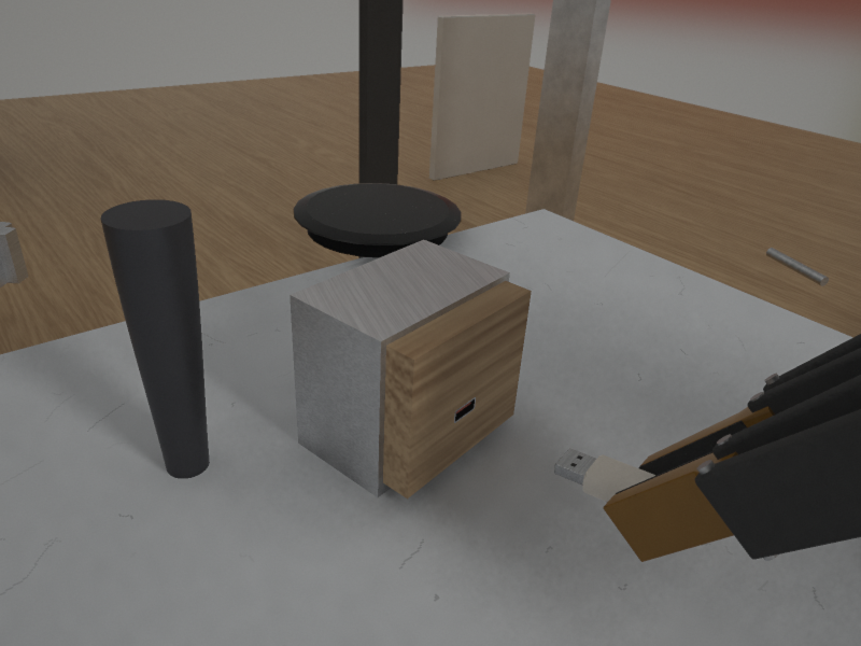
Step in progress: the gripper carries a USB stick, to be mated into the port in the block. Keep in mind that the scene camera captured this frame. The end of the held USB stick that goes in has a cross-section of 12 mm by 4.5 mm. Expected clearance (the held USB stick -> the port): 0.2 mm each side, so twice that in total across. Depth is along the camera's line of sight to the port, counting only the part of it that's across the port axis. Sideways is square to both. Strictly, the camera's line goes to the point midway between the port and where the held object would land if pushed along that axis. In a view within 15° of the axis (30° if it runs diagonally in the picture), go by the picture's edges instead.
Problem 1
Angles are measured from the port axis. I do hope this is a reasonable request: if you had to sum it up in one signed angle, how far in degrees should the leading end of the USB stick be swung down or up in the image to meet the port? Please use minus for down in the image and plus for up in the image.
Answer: +6°

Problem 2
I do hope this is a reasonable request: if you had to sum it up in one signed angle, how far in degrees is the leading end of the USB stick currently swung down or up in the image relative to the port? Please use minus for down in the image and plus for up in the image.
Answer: -6°

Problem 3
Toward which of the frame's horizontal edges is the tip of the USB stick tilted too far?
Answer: Toward the bottom edge
